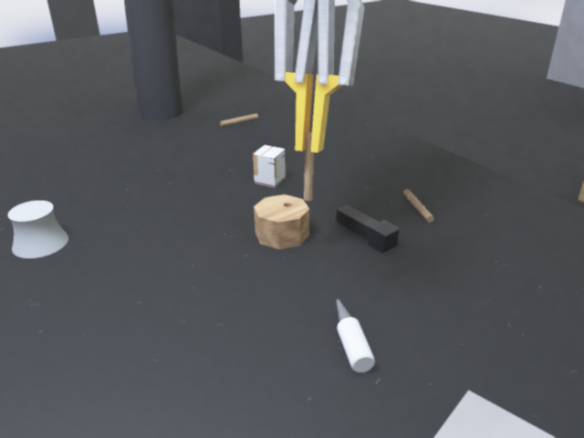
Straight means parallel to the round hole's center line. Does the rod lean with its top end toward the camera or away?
away
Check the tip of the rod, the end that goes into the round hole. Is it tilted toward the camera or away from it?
Toward the camera
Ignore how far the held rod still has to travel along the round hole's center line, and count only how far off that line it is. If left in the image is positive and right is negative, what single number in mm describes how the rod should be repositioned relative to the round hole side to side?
+17 mm
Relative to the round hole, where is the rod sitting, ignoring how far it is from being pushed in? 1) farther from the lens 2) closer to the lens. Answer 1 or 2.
2
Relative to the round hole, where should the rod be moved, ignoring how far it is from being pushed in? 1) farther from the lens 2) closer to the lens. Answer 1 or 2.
1
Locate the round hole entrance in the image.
(287, 204)
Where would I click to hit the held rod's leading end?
(308, 199)
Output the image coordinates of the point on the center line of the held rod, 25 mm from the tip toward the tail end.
(309, 169)
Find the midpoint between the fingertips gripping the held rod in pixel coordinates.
(309, 149)
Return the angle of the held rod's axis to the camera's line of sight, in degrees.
67
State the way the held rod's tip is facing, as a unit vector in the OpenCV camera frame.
[-0.01, 0.91, 0.42]
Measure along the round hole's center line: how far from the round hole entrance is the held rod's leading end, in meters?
0.022 m
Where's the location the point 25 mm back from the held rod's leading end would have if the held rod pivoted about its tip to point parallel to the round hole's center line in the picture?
(308, 170)
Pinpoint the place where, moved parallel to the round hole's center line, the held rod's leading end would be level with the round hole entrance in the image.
(307, 222)
